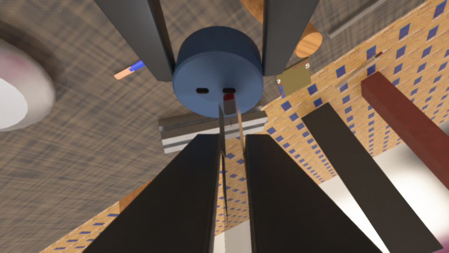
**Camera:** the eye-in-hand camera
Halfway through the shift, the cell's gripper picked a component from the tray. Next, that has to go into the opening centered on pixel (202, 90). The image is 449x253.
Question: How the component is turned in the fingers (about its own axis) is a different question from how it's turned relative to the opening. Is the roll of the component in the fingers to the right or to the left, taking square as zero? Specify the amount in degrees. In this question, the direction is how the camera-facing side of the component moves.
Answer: Hard to tell from this view: probably between 26° left and 4° right. A closer look or another angle would help.
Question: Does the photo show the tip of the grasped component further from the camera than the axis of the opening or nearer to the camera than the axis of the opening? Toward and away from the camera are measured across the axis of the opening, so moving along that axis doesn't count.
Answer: further
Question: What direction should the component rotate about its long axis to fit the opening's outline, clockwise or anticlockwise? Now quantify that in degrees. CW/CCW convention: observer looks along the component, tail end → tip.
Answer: Can't tell exactly from this view: somewhere between 24° clockwise and 6° anticlockwise. A closer look or another angle would help.
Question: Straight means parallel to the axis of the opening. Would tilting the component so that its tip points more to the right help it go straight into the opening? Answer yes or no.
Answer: yes
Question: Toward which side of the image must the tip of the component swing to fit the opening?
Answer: Right
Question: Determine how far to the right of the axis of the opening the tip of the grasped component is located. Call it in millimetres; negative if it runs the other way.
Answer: 10.6
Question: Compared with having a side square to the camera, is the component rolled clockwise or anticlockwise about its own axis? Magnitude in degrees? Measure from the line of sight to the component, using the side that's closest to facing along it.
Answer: Unclear from this view: probably between 1° clockwise and 28° anticlockwise. A closer look or another angle would help.
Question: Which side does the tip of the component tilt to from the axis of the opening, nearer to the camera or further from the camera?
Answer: further
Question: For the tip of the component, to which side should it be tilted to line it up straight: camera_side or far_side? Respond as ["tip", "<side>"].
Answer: ["tip", "camera_side"]
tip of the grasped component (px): [228, 95]
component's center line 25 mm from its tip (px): [232, 146]
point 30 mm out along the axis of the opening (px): [194, 158]
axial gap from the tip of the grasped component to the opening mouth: 0.4 mm
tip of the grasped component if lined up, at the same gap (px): [202, 91]
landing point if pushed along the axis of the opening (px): [228, 95]
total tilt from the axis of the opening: 6°
